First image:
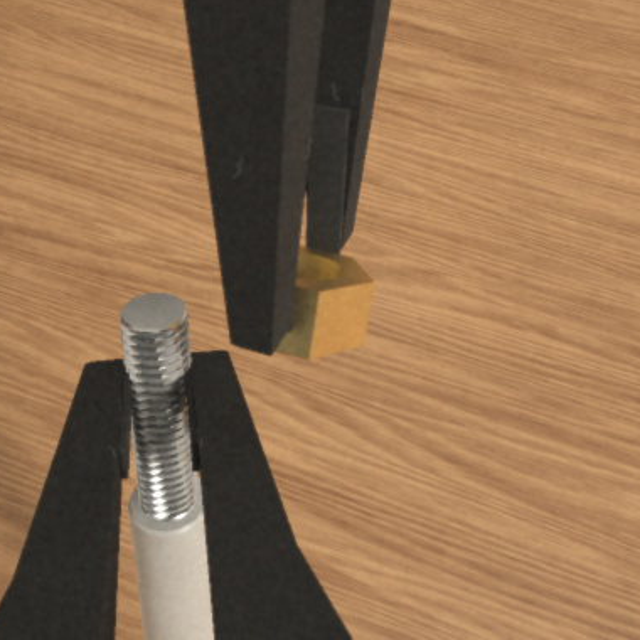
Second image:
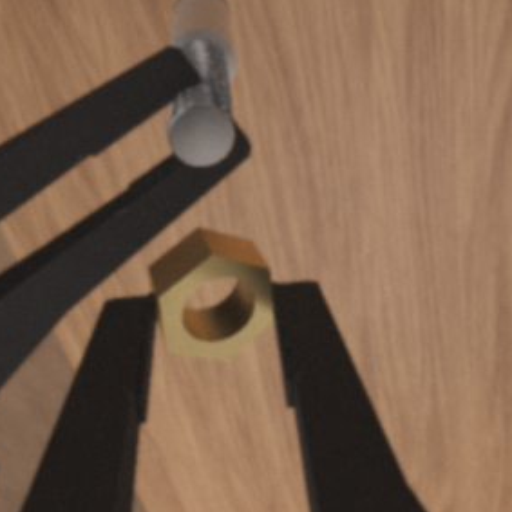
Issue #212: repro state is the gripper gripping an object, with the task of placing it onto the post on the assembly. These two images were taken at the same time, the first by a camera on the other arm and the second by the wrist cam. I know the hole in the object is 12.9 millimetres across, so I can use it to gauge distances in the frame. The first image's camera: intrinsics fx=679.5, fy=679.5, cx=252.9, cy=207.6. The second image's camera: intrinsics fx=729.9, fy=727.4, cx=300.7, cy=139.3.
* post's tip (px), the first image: [153, 310]
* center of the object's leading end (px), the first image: [292, 328]
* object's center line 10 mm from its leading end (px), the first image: [301, 266]
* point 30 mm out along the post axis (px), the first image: [140, 146]
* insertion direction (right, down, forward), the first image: [0.00, 0.90, 0.44]
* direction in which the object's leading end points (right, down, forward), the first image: [-0.12, 0.97, 0.23]
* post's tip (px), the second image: [200, 136]
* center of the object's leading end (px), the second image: [204, 278]
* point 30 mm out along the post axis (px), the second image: [200, 218]
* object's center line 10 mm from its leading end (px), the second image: [219, 309]
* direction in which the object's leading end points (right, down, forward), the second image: [-0.37, -0.36, 0.86]
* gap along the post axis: 5 mm
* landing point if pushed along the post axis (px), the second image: [204, 264]
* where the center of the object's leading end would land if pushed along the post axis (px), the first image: [291, 353]
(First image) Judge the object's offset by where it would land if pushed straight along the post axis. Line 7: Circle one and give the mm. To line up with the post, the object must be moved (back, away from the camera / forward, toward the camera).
Back, away from the camera, 13 mm
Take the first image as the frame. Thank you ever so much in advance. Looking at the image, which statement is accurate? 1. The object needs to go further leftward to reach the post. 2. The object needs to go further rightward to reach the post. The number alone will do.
1
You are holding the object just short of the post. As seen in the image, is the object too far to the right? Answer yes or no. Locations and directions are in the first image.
Yes
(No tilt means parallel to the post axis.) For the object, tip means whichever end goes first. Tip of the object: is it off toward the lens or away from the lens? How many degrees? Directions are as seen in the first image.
Toward the lens, 12°
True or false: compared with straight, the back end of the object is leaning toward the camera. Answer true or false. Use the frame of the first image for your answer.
false
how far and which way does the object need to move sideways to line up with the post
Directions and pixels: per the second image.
1 mm left
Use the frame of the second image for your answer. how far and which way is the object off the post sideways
1 mm right
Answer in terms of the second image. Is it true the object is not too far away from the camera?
No
